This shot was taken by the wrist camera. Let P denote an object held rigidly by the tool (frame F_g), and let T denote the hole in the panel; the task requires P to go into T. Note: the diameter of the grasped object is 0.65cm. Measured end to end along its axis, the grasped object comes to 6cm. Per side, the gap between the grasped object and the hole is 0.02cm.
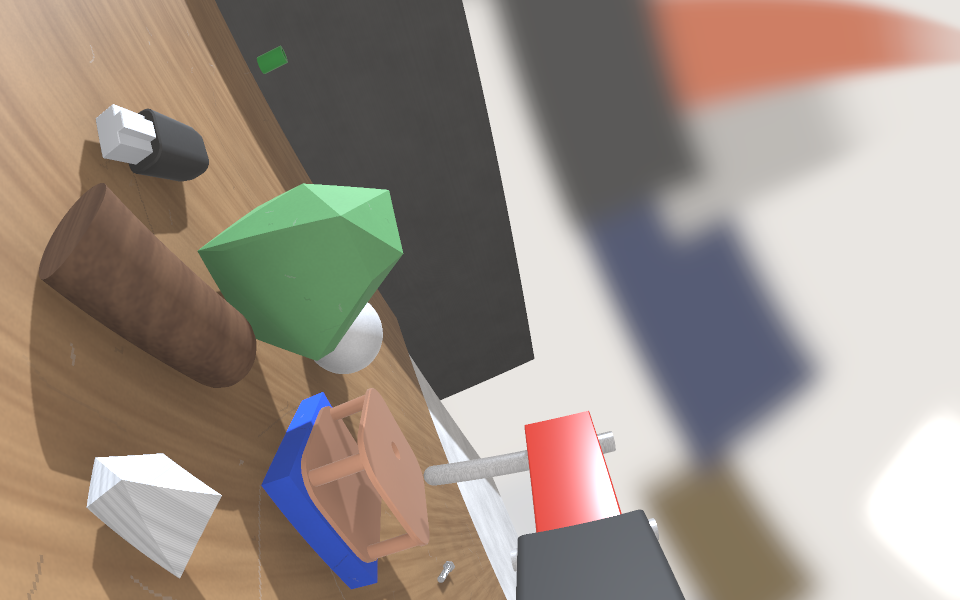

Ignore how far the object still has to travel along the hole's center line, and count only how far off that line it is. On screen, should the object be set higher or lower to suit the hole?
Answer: higher
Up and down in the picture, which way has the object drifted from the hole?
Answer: Down
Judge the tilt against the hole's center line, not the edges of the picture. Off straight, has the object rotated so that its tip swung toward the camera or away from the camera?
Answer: Away from the camera
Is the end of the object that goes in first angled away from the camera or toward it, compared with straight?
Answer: away
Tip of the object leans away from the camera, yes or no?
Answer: Yes
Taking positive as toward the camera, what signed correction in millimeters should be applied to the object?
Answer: -6 mm
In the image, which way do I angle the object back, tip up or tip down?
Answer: Tip down
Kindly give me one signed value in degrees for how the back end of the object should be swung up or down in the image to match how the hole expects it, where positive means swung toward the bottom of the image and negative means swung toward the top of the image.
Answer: -13°
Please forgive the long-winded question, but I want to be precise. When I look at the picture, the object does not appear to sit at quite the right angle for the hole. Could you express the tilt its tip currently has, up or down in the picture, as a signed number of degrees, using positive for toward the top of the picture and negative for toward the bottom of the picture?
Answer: +13°
